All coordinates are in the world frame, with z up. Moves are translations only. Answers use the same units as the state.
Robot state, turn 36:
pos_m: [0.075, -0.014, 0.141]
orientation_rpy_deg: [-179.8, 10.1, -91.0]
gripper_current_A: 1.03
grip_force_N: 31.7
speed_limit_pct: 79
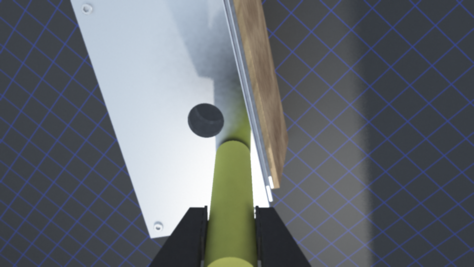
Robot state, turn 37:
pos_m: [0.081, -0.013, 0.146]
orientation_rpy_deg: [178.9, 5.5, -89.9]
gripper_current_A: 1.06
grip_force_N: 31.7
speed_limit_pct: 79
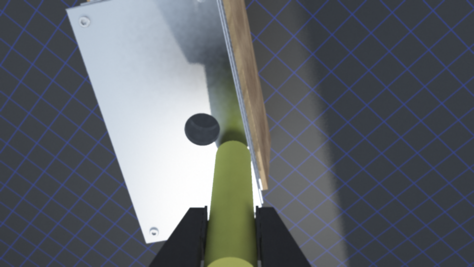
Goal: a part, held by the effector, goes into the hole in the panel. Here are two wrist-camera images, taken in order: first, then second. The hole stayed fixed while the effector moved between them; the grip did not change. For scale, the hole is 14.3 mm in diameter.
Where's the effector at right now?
[0.081, -0.013, 0.146]
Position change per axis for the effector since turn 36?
[0.006, 0.001, 0.005]
